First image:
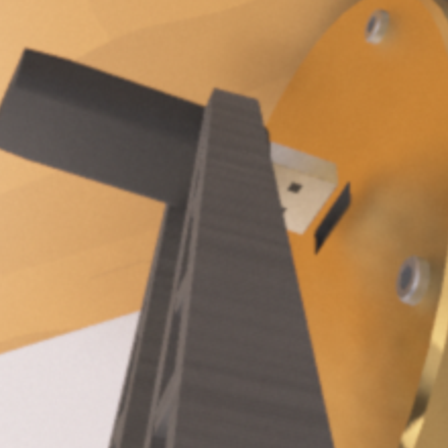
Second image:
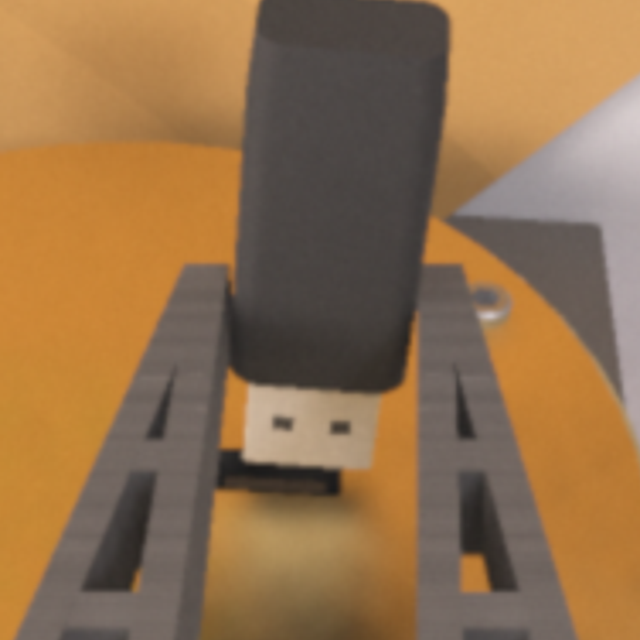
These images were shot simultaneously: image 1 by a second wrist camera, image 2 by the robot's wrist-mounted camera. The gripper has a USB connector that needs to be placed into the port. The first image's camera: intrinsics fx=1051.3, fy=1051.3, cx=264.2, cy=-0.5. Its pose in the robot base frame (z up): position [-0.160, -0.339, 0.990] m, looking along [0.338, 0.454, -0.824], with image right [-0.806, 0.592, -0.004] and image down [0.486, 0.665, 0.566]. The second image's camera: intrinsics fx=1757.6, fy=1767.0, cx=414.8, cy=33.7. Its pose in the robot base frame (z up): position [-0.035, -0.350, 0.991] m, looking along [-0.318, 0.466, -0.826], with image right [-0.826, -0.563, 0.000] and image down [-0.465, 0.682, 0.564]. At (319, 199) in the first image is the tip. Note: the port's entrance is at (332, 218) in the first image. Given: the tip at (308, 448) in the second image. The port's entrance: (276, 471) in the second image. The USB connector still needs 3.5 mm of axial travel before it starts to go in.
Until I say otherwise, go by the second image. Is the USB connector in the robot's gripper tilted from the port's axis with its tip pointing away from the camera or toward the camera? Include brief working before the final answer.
Tip at (308, 448)
30 mm back along its center line: (333, 210)
If it were straight, that would be at (324, 203)
The difference has a component of 6.2 px toward the camera
At about 7.64 px/mm, that's 6.2 / 7.64 = 0.8 mm
Its tail end leans asin(0.8 / 30) = 2° that way, so its tip points away from the camera
Answer: Away
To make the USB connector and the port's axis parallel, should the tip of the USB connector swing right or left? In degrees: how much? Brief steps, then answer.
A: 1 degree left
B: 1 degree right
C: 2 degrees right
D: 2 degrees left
Tip at (308, 448)
30 mm back along its center line: (333, 210)
If it were straight, that would be at (324, 203)
The difference has a component of 9.5 px right
At about 11.78 px/mm, that's 9.5 / 11.78 = 0.8 mm
Its tail end leans asin(0.8 / 30) = 2° that way, so its tip points left
Answer: C
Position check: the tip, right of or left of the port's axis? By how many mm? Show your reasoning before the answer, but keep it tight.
Tip at (308, 448), port at (276, 471)
Gap along the axis ≈ 3.5 mm
Pushed straight in, it lands at (306, 473)
Its miss has a component of 30.5 px right
Scale that way ≈ 10.45 px/mm
Offset = 30.5 / 10.45 = 2.9 mm
Answer: Right, 2.9 mm
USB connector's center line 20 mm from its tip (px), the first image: (199, 160)
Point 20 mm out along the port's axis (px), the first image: (212, 180)
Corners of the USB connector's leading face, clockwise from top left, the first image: (337, 163), (339, 184), (302, 235), (301, 213)
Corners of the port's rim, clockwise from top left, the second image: (212, 447), (343, 454), (341, 497), (207, 489)
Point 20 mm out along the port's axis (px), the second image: (284, 318)
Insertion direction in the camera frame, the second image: [-0.08, 0.82, 0.56]
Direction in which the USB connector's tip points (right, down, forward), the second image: [-0.11, 0.81, 0.58]
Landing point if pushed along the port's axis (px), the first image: (340, 206)
